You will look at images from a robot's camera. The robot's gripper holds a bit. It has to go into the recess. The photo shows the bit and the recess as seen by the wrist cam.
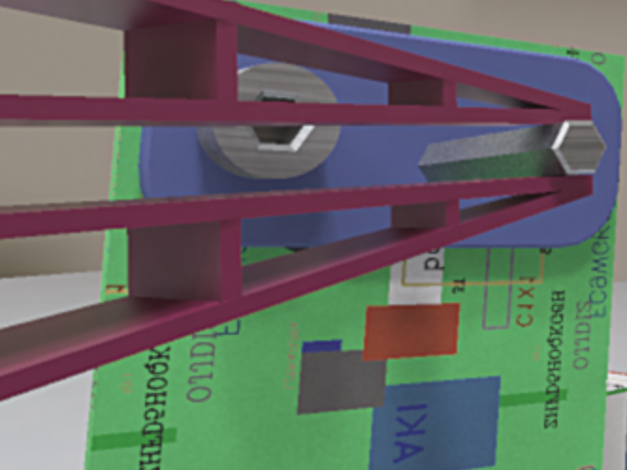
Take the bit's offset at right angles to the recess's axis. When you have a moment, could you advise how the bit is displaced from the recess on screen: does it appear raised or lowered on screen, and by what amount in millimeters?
Lowered, 8.2 mm
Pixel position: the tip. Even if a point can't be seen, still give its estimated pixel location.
(440, 165)
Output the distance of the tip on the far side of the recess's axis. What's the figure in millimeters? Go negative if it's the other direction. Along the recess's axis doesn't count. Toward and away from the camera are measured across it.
22.6
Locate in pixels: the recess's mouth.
(279, 120)
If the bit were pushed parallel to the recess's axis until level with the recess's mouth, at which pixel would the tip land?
(434, 165)
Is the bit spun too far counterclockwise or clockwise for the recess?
Counterclockwise
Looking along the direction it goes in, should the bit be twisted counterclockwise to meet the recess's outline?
No.
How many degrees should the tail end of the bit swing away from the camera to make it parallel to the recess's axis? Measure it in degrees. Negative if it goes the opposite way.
0
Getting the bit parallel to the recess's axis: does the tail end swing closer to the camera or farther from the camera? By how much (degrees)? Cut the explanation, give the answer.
0 deg
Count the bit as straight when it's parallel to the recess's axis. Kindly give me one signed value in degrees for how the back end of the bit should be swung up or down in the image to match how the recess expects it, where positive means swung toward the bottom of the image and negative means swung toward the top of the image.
+3°
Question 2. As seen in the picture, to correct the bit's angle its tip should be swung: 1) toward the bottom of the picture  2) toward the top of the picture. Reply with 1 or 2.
2
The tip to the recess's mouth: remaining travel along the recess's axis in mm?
Unclear from nearly end-on: roughly 0 to 18 mm. A side view would help.
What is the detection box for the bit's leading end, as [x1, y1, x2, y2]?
[420, 146, 460, 183]
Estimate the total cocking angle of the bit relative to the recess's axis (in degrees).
3
